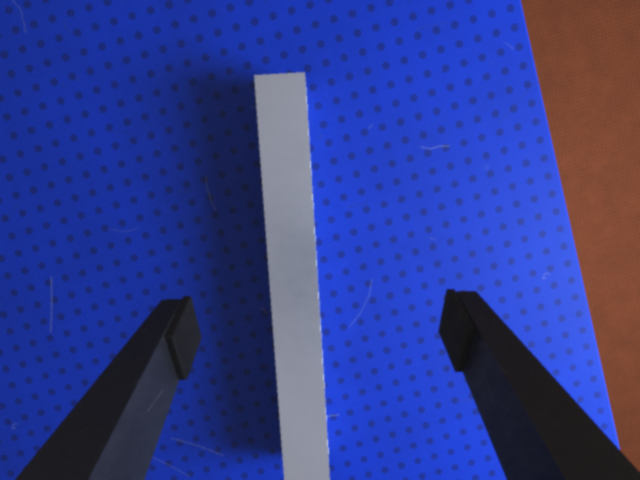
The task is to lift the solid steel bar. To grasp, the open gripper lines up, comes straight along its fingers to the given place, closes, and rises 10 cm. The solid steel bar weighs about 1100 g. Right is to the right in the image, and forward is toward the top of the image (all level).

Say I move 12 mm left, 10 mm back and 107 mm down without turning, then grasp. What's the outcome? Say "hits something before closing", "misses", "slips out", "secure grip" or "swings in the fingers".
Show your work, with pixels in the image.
Open fingertips: (237, 277) and (358, 274)
Their height above the table: 7 mm
Way in: clear.
The fingers overlap it by 24 mm from their tips.
Width at the pads: 26 mm
Once gripped, the pads press on it head-on.
Weight: about 1100 g
Center of mass: (295, 284)
The pads can hold that.
Answer: secure grip

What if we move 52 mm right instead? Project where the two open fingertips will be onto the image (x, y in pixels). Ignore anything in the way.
(376, 316) and (618, 309)

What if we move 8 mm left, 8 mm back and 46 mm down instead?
(213, 302) and (383, 297)

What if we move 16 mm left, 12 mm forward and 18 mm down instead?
(164, 267) and (375, 261)

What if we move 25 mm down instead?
(219, 295) and (418, 290)
